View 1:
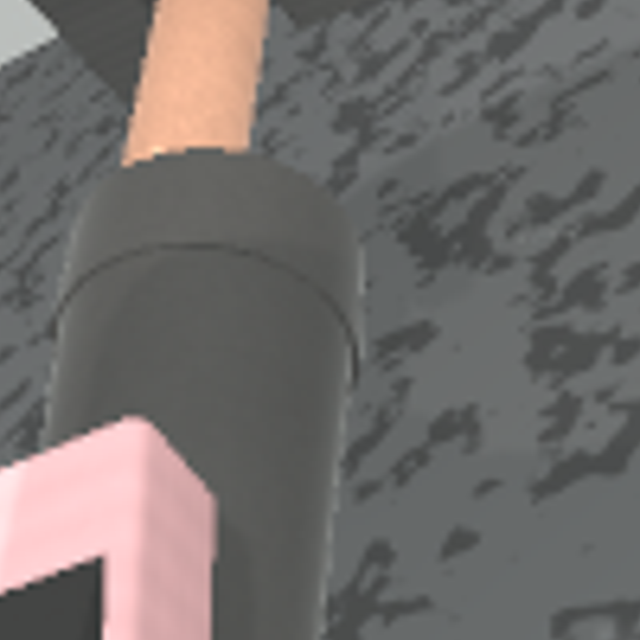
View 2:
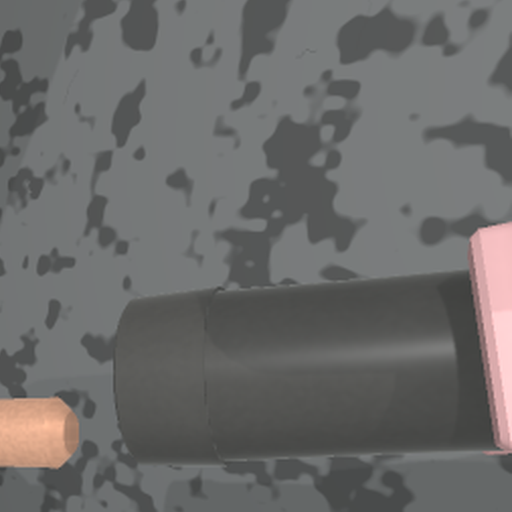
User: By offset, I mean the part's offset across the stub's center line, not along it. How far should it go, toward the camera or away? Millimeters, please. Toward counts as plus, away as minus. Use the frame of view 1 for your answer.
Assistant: -4.8 mm

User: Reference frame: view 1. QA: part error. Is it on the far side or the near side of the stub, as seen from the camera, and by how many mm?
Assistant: Near side, 4.8 mm

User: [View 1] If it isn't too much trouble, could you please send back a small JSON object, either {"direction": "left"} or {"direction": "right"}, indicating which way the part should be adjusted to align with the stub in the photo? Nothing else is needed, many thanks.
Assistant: {"direction": "left"}

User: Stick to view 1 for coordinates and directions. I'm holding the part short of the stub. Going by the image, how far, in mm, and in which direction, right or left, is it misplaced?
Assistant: 3.2 mm, right

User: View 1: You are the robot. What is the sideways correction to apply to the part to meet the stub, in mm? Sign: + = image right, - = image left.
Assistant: -3.2 mm
